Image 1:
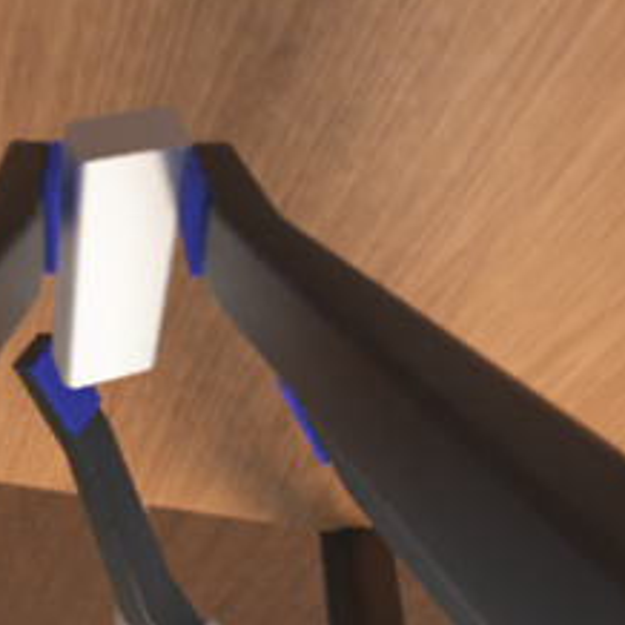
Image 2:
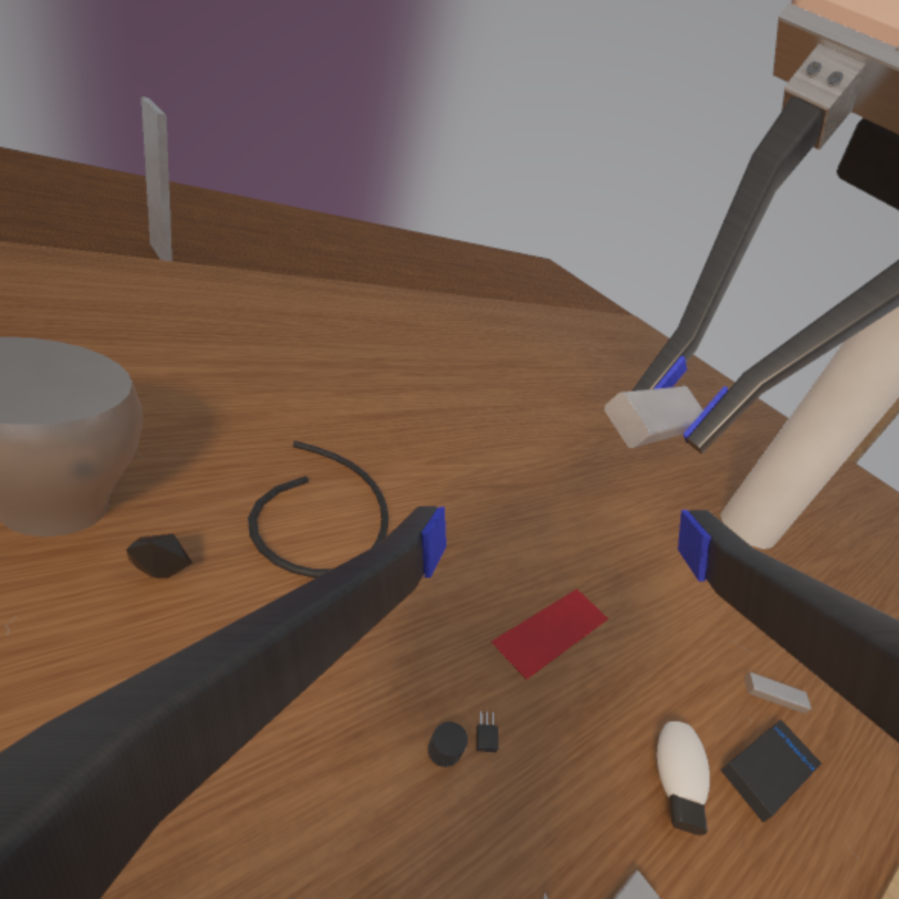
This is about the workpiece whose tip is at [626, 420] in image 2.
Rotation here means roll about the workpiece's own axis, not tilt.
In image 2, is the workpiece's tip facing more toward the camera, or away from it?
Toward
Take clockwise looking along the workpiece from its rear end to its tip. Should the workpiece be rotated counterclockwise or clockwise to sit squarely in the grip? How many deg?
Clockwise, 18°
